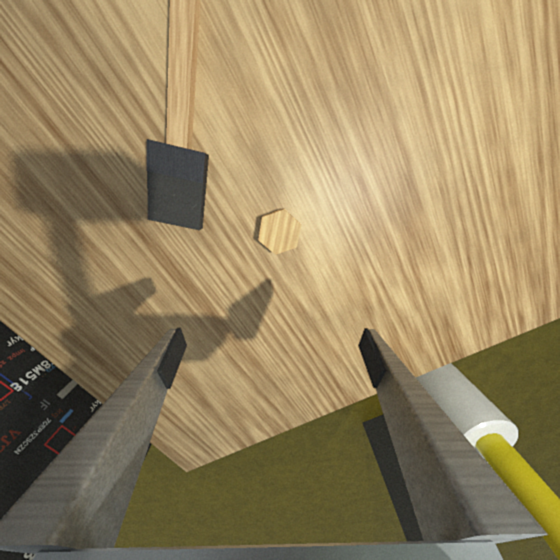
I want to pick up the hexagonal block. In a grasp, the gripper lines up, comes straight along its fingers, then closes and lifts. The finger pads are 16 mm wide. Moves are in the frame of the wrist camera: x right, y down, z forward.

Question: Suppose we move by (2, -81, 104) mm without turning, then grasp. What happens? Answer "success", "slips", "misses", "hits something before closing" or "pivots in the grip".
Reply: success
